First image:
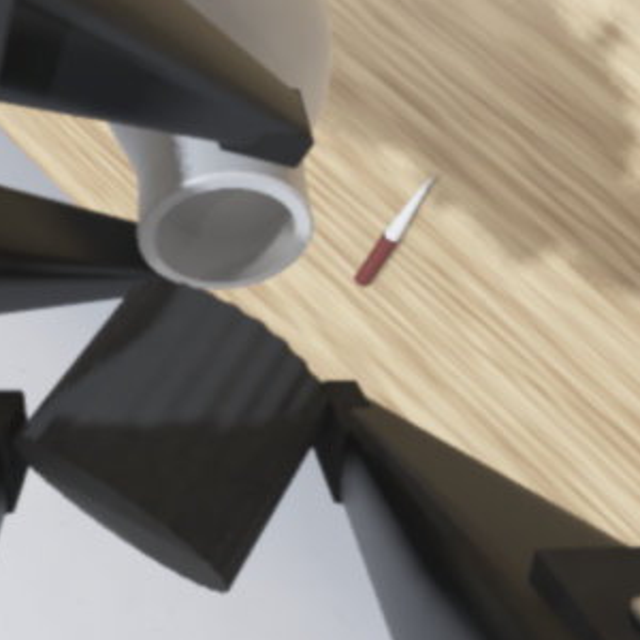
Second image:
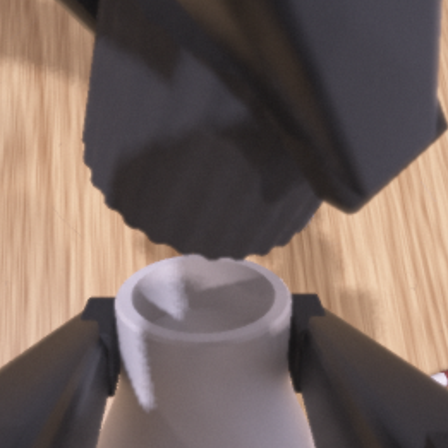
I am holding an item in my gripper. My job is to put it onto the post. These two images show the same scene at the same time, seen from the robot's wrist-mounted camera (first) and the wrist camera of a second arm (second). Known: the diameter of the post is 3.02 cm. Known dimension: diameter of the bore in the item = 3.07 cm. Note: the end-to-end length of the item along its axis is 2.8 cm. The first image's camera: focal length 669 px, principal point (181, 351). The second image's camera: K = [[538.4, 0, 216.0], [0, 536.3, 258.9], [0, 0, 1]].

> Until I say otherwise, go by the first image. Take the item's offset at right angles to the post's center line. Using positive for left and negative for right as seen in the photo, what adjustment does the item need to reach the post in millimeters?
-2.0 mm
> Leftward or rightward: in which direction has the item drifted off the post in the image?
Leftward
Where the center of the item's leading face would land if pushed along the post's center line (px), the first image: (213, 239)
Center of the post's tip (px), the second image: (203, 292)
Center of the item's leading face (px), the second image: (205, 158)
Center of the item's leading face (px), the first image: (222, 361)
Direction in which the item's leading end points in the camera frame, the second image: [-0.29, 0.51, 0.81]
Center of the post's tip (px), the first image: (225, 239)
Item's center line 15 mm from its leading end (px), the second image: (237, 79)
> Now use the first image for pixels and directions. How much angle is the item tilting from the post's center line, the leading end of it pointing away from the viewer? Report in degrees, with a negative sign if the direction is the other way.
0
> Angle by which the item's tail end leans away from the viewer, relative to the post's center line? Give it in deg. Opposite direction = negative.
0
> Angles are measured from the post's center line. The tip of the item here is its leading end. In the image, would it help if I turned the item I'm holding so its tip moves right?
No
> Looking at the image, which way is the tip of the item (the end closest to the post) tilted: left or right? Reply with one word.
right
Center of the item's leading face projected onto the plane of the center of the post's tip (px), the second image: (206, 298)
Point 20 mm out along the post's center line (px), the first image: (234, 338)
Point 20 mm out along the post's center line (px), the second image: (201, 181)
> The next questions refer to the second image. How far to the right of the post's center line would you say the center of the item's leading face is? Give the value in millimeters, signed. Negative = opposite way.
+0.6
